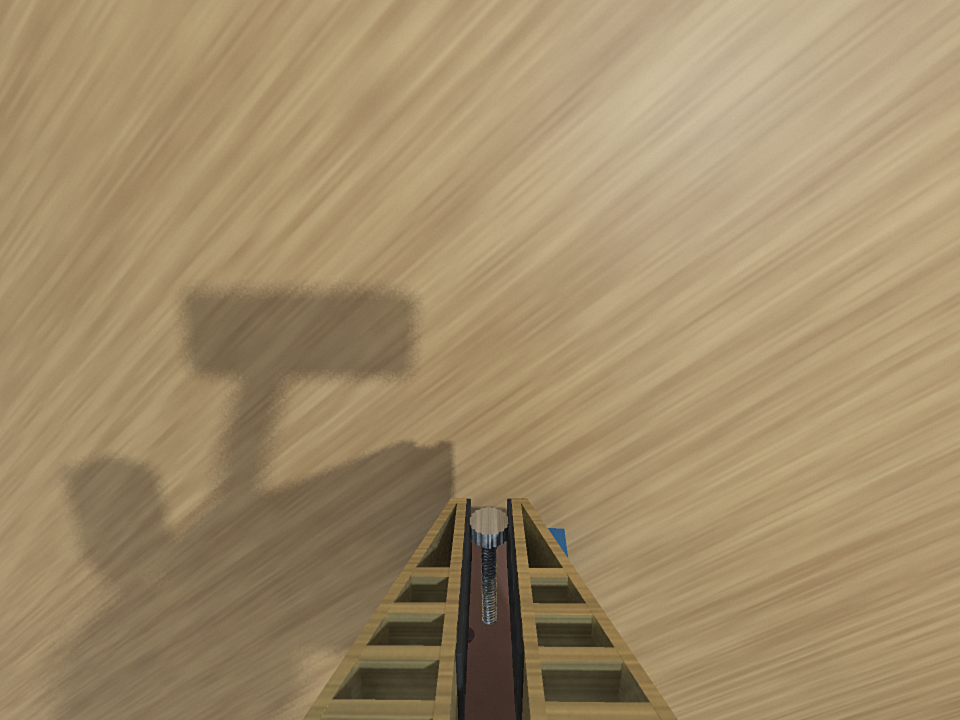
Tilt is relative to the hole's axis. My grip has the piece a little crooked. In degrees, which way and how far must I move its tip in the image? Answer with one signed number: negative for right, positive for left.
-2°
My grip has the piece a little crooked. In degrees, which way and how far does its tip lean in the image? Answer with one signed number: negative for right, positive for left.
2°
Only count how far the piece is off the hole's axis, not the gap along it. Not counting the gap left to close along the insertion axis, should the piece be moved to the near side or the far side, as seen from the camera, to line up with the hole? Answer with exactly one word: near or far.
far
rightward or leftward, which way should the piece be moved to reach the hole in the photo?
leftward
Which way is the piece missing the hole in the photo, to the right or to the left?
It's missing it to the right.
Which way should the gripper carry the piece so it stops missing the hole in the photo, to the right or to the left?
It should carry it to the left.
